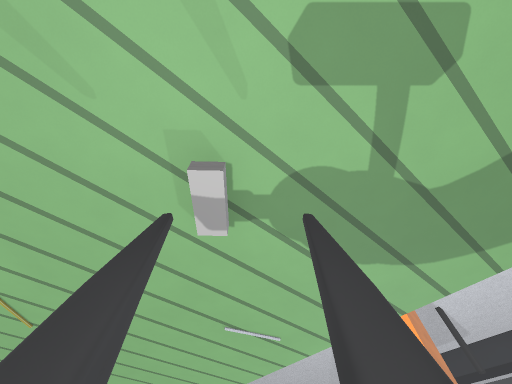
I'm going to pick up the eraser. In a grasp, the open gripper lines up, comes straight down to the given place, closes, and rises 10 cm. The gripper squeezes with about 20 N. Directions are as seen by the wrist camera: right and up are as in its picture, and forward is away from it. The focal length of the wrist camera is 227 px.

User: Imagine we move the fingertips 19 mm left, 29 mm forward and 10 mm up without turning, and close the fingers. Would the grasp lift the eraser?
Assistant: Yes

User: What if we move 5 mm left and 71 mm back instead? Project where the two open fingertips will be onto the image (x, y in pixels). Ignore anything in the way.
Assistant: [46, 247] and [341, 248]

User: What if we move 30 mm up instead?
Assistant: [172, 162] and [302, 162]

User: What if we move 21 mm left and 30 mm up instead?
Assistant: [135, 163] and [265, 164]

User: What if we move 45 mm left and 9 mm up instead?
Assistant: [91, 199] and [222, 200]

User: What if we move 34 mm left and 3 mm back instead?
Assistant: [109, 217] and [242, 217]

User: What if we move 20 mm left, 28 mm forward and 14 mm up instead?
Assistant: [158, 191] and [265, 192]
